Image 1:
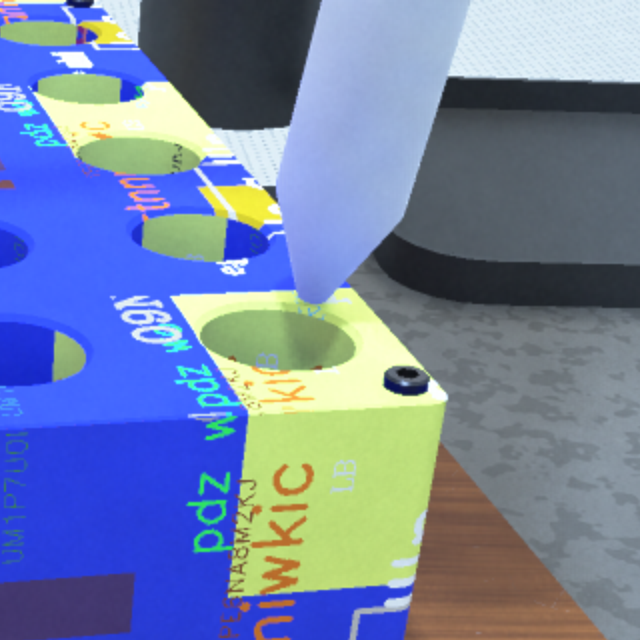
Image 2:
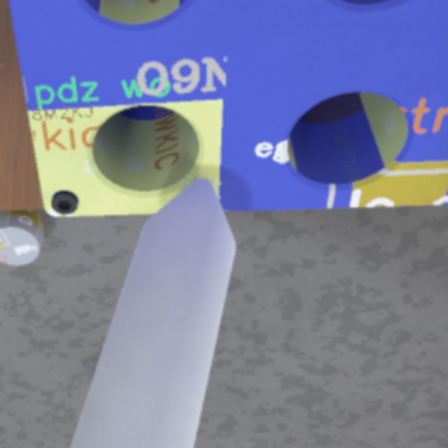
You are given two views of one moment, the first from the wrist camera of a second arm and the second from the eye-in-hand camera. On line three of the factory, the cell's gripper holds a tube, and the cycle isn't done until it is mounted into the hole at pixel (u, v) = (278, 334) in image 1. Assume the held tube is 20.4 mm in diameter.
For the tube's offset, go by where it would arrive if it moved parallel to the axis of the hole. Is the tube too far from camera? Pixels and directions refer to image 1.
Yes
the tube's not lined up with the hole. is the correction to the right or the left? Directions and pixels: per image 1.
to the left
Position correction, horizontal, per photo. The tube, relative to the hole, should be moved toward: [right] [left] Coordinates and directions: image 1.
Left
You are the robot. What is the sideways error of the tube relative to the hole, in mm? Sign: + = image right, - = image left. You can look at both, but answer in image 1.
+4.5 mm
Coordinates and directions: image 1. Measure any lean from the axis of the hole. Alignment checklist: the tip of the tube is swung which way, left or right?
left
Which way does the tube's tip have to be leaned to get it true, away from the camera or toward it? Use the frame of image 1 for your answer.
Toward
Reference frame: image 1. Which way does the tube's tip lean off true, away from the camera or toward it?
Away
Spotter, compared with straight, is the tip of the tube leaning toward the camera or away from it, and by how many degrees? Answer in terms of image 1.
Away from the camera, 10°
